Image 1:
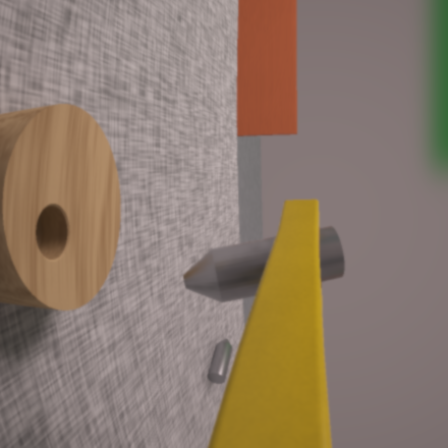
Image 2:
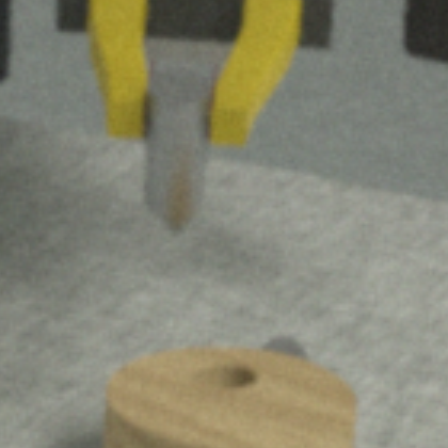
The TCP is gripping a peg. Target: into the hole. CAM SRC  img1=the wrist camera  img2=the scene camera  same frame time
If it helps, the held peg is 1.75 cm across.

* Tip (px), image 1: (184, 281)
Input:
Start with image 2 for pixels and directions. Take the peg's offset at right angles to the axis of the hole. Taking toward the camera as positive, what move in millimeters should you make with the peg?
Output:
0.7 mm
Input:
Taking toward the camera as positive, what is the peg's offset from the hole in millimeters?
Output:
-0.7 mm
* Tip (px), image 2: (174, 226)
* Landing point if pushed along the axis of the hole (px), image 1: (69, 275)
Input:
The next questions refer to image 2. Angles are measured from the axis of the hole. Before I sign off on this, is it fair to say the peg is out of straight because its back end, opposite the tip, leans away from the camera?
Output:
No
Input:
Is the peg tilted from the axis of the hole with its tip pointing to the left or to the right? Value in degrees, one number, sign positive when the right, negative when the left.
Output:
0
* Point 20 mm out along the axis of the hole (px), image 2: (229, 312)
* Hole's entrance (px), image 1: (53, 232)
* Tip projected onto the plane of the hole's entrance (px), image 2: (167, 371)
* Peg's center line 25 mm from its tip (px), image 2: (176, 158)
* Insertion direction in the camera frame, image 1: [-1.00, 0.01, 0.05]
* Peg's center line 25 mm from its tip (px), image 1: (261, 267)
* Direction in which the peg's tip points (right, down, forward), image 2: [-0.06, 0.73, 0.68]
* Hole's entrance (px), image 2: (225, 375)
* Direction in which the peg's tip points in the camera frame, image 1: [-0.95, 0.17, -0.25]
